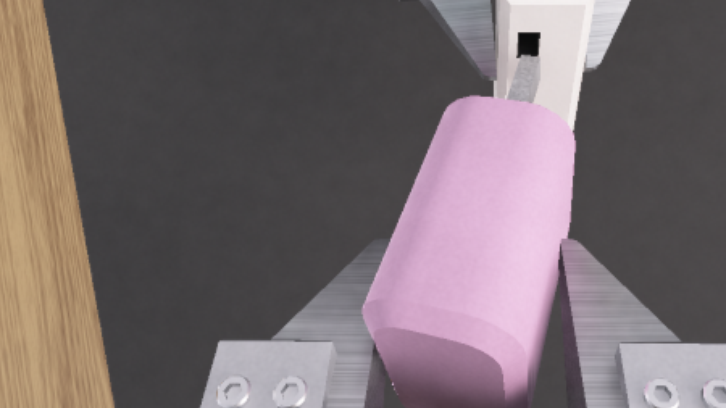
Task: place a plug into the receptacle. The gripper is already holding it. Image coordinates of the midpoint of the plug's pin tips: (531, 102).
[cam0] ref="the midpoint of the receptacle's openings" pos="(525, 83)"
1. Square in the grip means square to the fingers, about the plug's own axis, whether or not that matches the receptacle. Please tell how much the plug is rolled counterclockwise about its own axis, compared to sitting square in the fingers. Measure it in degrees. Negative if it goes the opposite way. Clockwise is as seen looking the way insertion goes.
4
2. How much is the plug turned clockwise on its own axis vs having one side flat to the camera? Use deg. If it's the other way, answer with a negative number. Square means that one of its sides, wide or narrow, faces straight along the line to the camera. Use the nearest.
-12
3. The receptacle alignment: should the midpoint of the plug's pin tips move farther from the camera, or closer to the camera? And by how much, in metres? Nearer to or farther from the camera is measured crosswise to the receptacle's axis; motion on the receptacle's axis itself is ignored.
Closer, 0.0029 m
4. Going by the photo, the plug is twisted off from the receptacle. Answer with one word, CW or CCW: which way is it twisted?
CCW
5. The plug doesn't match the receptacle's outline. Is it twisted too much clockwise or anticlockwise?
anticlockwise
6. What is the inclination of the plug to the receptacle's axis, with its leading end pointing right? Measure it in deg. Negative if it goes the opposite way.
15
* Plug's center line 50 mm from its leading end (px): (471, 300)
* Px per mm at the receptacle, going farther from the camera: 3.3
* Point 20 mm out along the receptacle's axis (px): (530, 150)
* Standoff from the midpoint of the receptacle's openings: 0.0033 m
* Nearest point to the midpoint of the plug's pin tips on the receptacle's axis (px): (526, 93)
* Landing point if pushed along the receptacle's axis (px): (530, 92)
